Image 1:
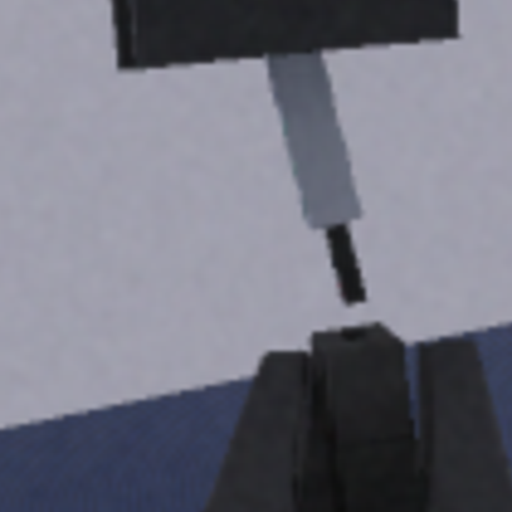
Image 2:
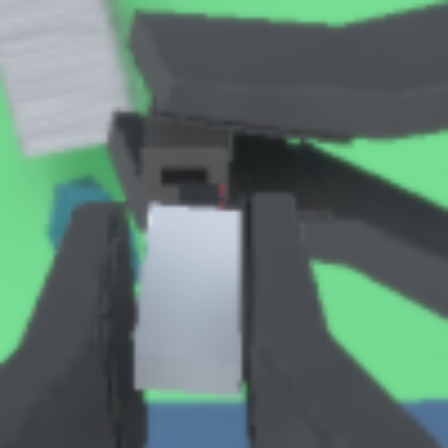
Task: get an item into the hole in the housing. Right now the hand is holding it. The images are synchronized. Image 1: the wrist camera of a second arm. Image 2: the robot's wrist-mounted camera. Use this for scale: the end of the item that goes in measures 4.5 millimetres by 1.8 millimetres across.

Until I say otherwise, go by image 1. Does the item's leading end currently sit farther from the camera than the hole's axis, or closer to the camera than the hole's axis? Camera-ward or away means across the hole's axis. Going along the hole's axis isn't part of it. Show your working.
Image 1: tip at (354, 299), hole at (354, 334)
Image 2: tip at (201, 189), hole at (185, 177)
Let g be the gap along the axis, d the offset away from image 1's camera, and s the offset to the right in image 1
s ≈ 0.3 mm
In image 1 it looks 2.7 mm out along the axis: 0.99 g + 0.17 d = 2.7
In image 2 it looks 1.8 mm across the axis (right is positive): -1.0 d + 0.05 s = 1.8
Solving: g = 3.0 mm, d = -1.8 mm
=> Closer
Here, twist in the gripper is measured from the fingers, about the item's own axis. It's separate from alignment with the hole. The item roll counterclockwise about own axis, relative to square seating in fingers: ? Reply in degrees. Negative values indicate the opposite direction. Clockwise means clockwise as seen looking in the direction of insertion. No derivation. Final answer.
-8
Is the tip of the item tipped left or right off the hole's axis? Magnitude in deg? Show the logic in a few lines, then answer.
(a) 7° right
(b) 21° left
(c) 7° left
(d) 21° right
Tip at (354, 299)
10 mm back along its center line: (322, 176)
If it were straight, that would be at (337, 173)
The difference has a component of 15.3 px left
At about 12.94 px/mm, that's 15.3 / 12.94 = 1.2 mm
Its back end leans asin(1.2 / 10) = 7° that way, so its tip points right
=> a
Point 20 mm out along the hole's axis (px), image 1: (322, 84)
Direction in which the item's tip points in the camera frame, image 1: [0.24, 0.95, 0.20]
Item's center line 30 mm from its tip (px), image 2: (187, 375)
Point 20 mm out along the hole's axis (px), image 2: (177, 269)
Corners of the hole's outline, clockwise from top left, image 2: (162, 168), (208, 169), (208, 186), (162, 186)
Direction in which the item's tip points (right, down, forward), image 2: [0.02, -0.54, 0.84]
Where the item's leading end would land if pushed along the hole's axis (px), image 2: (202, 177)
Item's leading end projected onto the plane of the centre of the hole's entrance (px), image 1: (359, 338)
